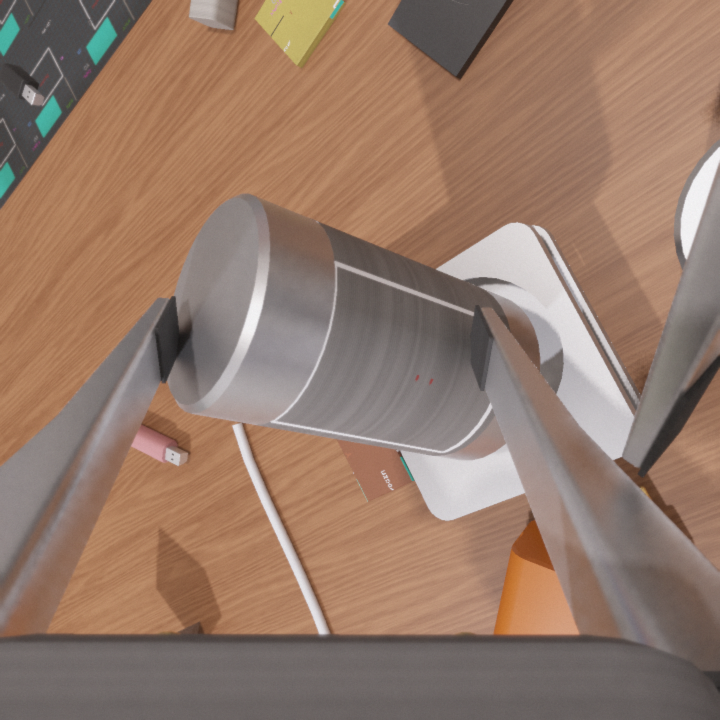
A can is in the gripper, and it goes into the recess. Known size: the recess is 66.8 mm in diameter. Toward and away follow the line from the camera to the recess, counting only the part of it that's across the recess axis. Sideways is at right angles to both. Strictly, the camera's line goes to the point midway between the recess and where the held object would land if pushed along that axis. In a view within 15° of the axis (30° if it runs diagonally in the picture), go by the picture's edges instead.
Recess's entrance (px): (481,358)
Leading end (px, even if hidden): (474,377)
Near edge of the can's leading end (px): (536,340)
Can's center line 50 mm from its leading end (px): (370,347)
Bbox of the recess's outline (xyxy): [409, 277, 563, 436]
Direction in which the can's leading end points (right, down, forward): [0.79, 0.21, 0.57]
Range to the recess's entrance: 26.6 cm
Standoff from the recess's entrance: 25 mm
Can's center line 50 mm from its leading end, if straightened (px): (417,403)
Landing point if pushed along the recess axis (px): (495,367)
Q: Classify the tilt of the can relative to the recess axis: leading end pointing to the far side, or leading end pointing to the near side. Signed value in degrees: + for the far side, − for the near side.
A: -16
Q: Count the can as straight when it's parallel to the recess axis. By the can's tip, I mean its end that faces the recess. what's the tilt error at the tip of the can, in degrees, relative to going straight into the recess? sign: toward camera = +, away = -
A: +16°
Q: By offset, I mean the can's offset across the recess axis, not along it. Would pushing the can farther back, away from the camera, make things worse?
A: No
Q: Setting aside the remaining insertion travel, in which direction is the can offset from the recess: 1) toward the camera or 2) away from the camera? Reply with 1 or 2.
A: 1
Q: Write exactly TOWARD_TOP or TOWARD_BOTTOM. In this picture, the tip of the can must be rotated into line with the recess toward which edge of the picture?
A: TOWARD_TOP
